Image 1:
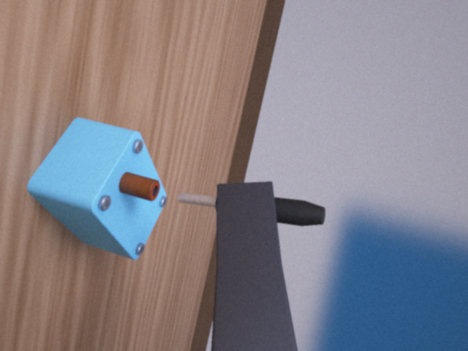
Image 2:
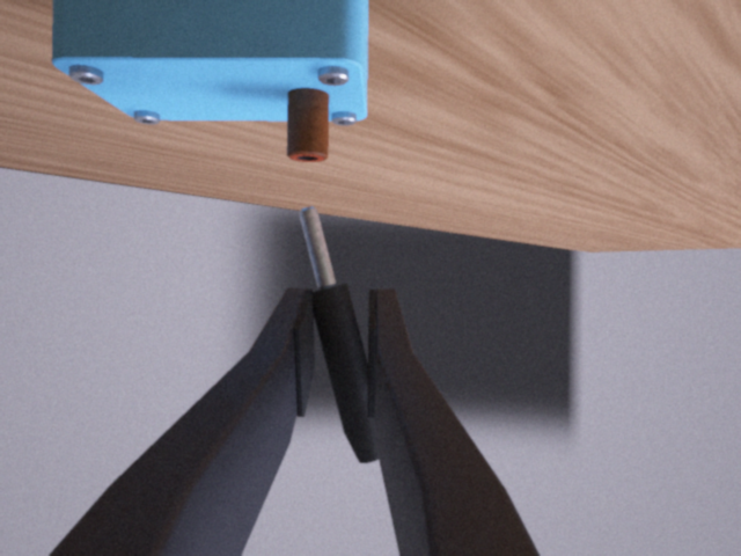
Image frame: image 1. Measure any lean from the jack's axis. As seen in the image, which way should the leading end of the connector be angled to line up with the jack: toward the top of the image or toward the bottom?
top
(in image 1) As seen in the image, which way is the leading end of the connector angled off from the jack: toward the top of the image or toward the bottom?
bottom
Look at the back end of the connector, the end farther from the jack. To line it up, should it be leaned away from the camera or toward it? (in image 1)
Away
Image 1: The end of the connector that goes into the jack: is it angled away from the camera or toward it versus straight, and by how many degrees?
Away from the camera, 13°
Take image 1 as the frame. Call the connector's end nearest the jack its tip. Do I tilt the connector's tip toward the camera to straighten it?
Yes.
